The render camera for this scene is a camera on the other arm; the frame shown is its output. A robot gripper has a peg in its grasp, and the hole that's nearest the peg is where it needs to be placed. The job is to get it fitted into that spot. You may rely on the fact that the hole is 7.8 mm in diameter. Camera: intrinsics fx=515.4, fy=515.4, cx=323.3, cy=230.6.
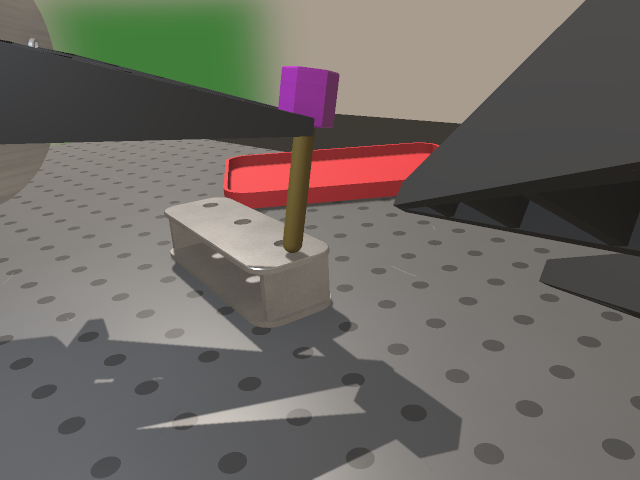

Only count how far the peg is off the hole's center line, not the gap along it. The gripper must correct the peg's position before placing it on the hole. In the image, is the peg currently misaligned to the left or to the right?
To the right
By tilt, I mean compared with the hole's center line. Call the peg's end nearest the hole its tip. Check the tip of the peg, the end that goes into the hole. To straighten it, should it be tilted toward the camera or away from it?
Away from it
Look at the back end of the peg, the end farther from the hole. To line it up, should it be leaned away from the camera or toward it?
Toward it
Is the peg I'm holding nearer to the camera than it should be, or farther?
It's nearer than it should be.
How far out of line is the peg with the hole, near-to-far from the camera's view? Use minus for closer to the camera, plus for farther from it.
-11.0 mm
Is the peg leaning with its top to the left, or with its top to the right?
Top to the right
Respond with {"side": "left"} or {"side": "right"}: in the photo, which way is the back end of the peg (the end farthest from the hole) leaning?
{"side": "right"}
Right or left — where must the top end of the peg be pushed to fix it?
It must be pushed to the left.
